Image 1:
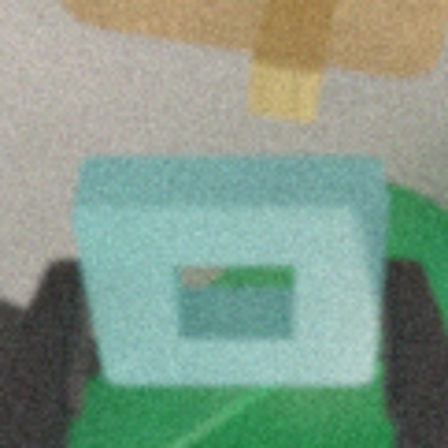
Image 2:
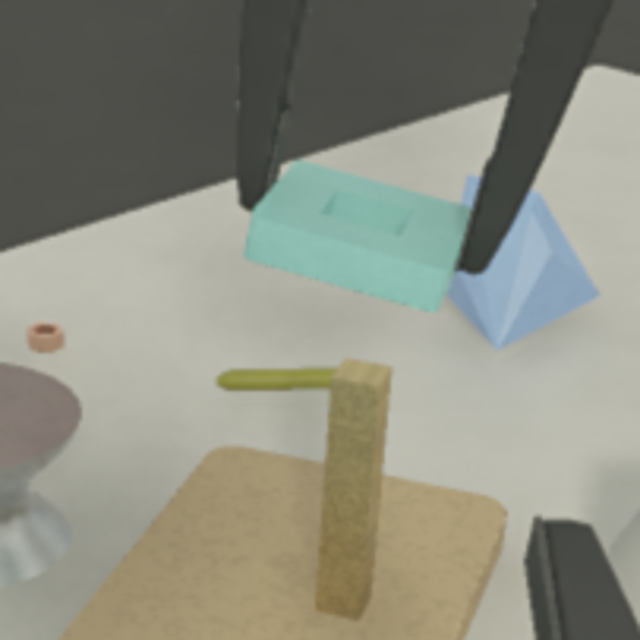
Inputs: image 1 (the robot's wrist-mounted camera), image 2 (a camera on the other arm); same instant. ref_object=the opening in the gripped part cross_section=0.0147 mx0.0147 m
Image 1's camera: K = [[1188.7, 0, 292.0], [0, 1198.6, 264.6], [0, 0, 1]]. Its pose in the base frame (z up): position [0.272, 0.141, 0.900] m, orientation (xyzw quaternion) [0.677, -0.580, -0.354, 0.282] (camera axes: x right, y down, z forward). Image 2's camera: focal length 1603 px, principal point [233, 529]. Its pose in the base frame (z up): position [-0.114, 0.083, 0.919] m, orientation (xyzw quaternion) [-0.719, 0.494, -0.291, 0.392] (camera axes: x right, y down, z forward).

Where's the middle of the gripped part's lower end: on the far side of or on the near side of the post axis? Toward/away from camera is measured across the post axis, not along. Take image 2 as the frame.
near side

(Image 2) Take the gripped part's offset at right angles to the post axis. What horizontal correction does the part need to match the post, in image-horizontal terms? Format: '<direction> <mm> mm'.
right 2.5 mm

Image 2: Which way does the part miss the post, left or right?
left

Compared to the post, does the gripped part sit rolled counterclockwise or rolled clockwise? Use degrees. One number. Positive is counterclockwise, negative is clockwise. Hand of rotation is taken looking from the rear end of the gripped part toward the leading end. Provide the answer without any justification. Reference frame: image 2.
5

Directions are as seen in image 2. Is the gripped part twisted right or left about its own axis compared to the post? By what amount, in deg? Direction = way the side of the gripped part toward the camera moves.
right, 5°

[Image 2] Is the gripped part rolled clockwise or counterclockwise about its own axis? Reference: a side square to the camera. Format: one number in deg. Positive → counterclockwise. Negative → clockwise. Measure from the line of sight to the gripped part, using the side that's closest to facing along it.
-7
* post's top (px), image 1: [282, 94]
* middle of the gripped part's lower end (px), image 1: [236, 252]
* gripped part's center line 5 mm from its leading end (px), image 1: [235, 283]
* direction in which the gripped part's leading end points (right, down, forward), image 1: [0.00, -0.78, 0.62]
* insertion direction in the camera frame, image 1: [0.15, -0.79, 0.59]
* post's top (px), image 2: [362, 371]
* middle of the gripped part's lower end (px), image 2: [358, 253]
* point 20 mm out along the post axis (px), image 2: [370, 273]
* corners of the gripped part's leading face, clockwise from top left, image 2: [288, 198], [465, 248], [436, 315], [240, 259]
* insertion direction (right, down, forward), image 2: [-0.03, 0.85, 0.52]
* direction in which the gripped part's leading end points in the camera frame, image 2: [-0.19, 0.83, 0.52]
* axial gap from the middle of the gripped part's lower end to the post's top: 24.8 mm
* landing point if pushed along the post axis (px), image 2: [348, 377]
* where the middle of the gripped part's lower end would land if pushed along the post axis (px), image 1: [269, 110]

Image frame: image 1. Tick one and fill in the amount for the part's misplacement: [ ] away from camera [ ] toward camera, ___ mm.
Away from camera, 3.6 mm

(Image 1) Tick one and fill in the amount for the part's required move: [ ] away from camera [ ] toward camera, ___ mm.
Toward camera, 3.6 mm

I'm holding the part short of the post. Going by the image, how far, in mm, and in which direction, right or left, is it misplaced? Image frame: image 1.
1.3 mm, left
